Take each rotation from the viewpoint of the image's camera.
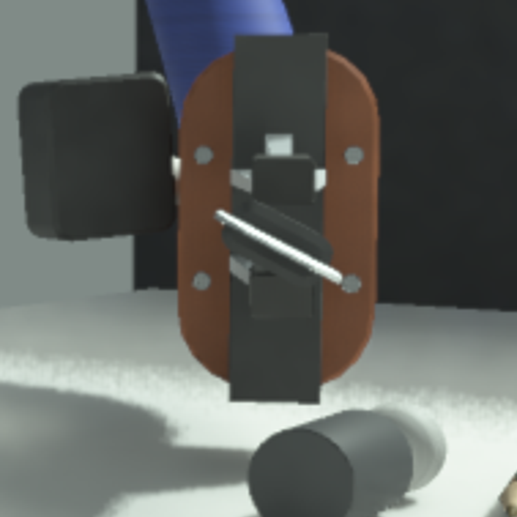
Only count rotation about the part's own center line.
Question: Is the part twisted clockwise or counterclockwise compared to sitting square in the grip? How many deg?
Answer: clockwise, 28 degrees
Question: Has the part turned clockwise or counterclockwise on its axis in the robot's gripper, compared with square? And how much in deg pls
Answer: clockwise, 28 degrees
